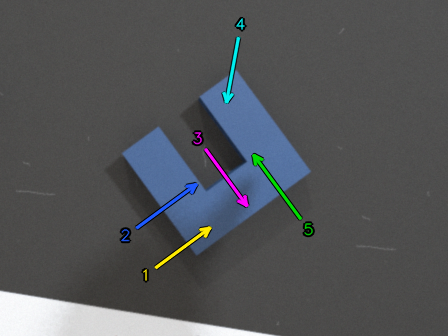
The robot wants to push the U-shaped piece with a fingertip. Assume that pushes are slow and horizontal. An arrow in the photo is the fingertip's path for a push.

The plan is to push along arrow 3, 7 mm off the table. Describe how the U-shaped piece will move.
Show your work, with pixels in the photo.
The push goes from (206, 149) to (246, 205).
In the photo, it goes mostly down.
The center of mass is at (219, 167).
The push's line passes through the center of mass.
Pushing down, through the center of mass, slides it with almost no turn.
Answer: It slides along with almost no turn.
